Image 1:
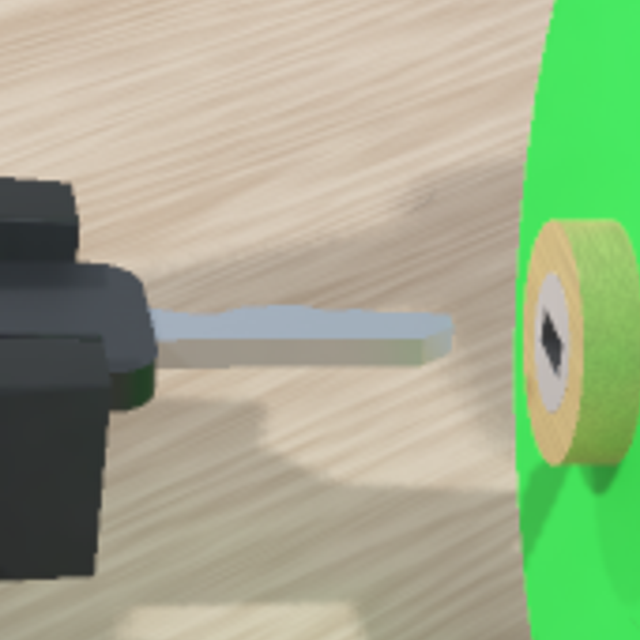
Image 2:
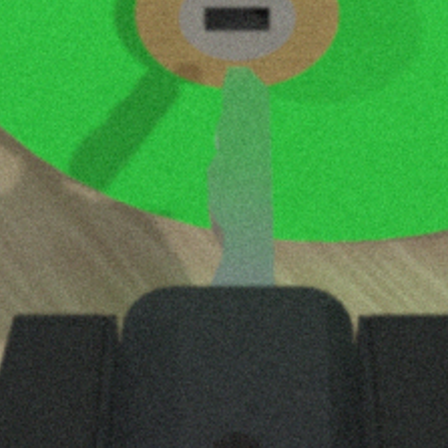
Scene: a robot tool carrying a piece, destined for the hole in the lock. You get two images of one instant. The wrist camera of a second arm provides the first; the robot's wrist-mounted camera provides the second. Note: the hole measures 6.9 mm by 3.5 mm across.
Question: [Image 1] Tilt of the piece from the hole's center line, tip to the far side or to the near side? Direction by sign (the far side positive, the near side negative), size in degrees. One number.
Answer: 0

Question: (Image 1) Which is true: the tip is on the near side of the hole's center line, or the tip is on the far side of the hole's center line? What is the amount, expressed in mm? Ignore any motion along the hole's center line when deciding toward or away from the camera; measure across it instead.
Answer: 0.5 mm to the near side

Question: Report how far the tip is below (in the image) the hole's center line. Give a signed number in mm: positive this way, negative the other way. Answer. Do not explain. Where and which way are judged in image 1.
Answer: -0.8

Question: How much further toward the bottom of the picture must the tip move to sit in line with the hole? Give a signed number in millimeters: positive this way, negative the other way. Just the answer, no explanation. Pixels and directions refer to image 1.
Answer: 0.8

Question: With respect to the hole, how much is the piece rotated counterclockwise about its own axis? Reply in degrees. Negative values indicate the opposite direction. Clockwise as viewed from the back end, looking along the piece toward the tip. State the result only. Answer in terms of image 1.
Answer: -1

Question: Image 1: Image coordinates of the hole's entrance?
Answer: (552,343)

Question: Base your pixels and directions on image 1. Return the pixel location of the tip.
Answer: (450,334)

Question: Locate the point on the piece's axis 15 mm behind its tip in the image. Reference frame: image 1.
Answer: (275,335)

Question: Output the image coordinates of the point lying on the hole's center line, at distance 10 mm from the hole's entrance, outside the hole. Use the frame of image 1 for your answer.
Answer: (438,343)

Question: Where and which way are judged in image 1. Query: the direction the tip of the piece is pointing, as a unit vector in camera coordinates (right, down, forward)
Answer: [0.96, -0.02, 0.29]

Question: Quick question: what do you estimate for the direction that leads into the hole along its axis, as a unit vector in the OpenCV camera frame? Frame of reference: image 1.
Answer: [0.96, -0.02, 0.29]

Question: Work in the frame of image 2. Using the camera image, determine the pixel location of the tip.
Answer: (237,76)

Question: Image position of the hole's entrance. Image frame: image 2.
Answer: (237,19)

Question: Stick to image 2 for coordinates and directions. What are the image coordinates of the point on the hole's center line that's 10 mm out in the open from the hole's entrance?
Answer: (237,89)

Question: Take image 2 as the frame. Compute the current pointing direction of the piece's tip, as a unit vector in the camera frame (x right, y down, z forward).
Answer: [0.00, -0.69, 0.72]

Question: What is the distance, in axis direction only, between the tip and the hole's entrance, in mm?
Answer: 9.1

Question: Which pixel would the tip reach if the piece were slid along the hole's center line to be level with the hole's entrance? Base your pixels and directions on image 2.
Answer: (237,12)

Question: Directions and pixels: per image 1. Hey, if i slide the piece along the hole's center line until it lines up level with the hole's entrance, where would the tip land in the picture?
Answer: (553,333)

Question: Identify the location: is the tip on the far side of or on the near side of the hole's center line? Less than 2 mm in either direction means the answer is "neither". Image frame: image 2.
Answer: neither
